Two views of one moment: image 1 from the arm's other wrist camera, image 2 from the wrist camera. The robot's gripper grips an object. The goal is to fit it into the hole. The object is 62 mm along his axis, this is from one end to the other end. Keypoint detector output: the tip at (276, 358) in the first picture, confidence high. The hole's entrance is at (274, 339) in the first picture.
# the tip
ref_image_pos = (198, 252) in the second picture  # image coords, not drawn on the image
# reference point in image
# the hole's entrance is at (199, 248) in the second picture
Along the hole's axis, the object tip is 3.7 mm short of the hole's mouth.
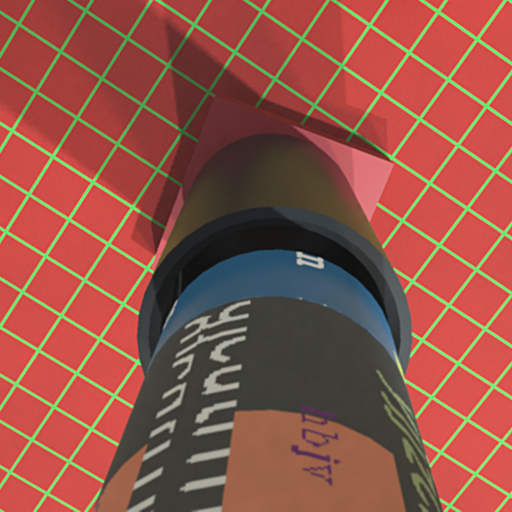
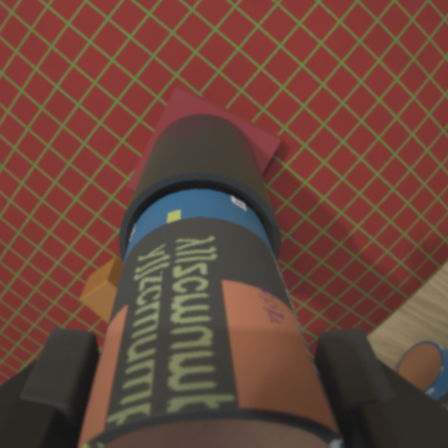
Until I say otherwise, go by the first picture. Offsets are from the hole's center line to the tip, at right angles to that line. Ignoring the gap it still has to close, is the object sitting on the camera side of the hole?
No
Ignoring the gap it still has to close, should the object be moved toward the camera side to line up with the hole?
Yes
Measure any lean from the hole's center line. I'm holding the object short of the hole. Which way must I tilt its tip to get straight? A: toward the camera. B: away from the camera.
B
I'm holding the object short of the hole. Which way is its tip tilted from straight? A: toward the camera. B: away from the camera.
A
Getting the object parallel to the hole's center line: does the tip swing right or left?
Left
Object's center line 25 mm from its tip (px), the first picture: (271, 482)
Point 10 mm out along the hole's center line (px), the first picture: (275, 374)
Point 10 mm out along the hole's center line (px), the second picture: (198, 270)
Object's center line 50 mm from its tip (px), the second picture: (208, 421)
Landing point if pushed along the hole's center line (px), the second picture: (199, 244)
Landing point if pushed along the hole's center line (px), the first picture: (276, 346)
